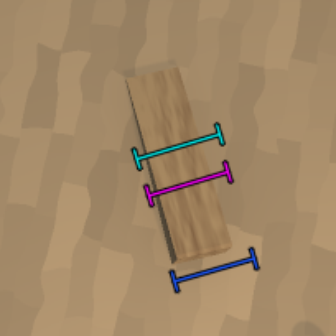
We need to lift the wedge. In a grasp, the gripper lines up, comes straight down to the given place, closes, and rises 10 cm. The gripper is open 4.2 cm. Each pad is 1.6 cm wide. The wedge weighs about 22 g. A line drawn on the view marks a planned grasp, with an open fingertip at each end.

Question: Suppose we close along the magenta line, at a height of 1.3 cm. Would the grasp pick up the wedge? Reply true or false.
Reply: true
